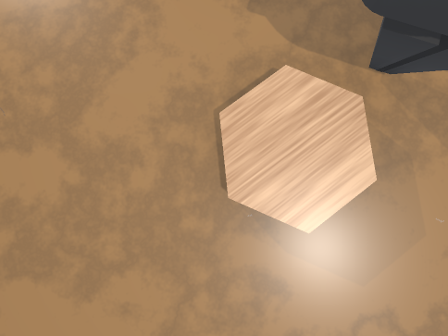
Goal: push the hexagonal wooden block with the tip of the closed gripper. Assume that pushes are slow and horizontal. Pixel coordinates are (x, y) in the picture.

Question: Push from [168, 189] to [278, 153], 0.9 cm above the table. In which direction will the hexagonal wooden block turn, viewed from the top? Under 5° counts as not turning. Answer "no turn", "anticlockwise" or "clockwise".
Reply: no turn
